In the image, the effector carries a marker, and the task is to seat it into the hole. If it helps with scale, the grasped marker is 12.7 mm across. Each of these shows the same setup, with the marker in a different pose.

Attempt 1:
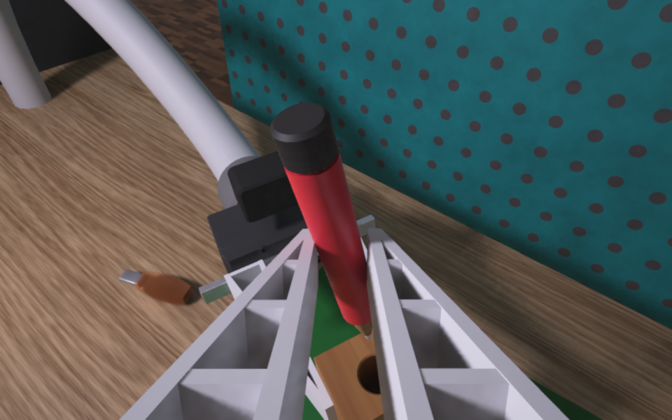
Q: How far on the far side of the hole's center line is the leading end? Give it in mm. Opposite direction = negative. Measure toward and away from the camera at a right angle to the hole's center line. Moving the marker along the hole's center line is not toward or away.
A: +6.2
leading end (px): [368, 338]
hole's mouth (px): [377, 373]
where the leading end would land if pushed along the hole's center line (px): [368, 358]

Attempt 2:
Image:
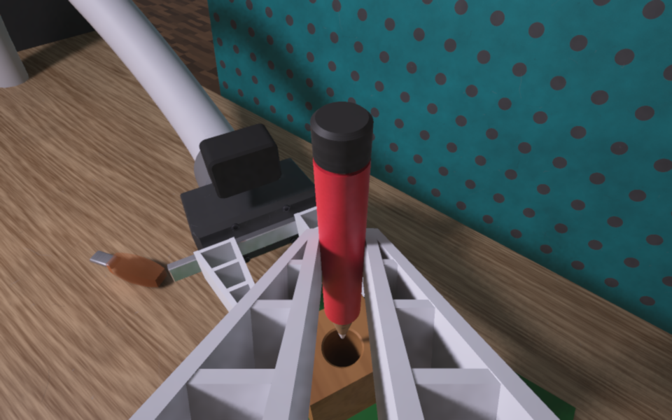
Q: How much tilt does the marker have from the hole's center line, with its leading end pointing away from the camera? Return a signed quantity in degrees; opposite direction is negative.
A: +1
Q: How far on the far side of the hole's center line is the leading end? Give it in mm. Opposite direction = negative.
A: +1.1
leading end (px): [342, 337]
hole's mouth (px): [342, 346]
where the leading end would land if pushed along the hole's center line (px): [342, 344]

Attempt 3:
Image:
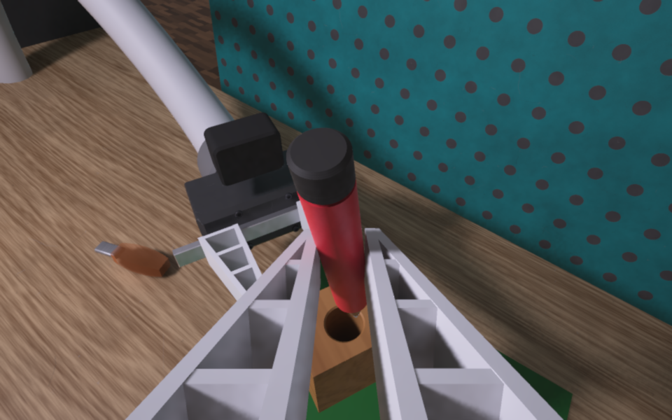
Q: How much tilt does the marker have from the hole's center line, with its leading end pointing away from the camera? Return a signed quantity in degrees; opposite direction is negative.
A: +10
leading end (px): [356, 316]
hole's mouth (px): [344, 322]
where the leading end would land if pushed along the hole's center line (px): [355, 322]

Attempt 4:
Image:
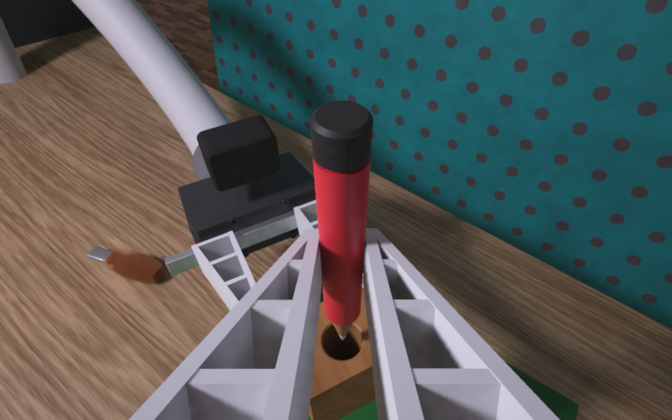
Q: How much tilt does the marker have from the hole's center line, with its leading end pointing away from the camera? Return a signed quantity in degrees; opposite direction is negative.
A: 0
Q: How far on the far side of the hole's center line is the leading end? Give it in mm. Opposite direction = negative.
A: 0.0
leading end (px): [342, 338]
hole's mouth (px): [342, 339]
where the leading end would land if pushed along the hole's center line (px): [342, 339]

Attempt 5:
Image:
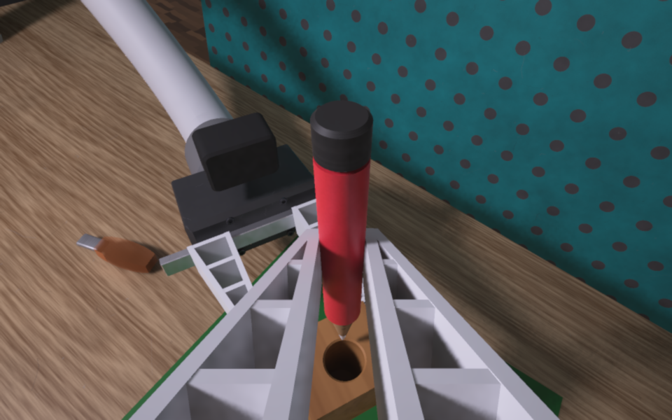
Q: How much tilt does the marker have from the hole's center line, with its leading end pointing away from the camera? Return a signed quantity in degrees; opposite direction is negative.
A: -4
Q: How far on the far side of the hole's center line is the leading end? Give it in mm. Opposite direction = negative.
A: +6.3
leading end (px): [342, 338]
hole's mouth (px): [344, 359]
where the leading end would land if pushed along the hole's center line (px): [342, 343]

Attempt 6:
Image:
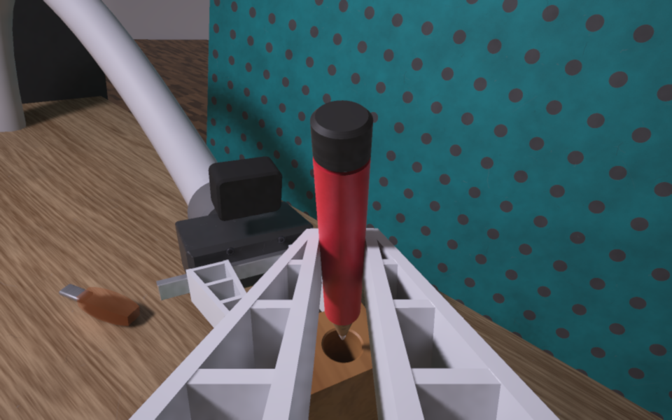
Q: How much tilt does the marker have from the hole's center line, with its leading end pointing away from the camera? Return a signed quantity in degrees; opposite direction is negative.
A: +15
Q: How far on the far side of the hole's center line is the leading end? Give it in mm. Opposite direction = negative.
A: -1.8
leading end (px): [342, 338]
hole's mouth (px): [342, 344]
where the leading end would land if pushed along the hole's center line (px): [341, 347]

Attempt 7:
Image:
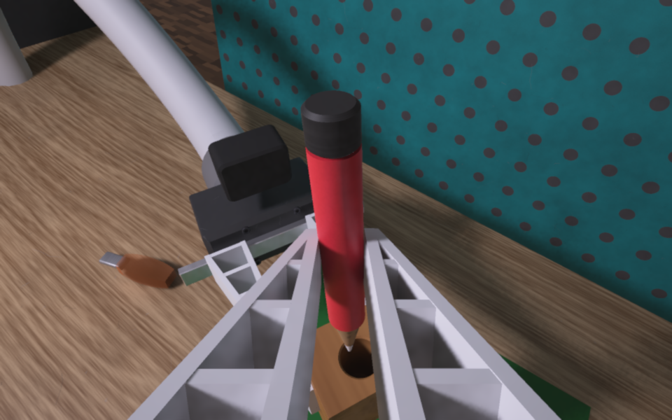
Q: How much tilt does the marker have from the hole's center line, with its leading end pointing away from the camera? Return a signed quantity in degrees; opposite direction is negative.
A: -7
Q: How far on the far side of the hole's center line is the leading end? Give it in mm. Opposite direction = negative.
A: 0.0
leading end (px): [349, 349]
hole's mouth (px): [360, 357]
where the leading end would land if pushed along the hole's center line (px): [349, 356]

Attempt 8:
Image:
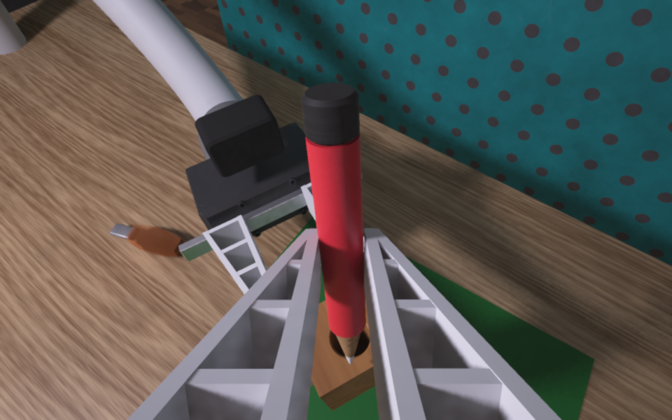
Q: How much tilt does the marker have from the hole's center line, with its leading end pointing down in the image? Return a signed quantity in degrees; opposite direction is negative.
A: +20
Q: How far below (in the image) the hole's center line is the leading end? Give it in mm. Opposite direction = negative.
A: +11.5
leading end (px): [350, 362]
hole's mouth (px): [350, 336]
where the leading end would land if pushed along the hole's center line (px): [351, 366]
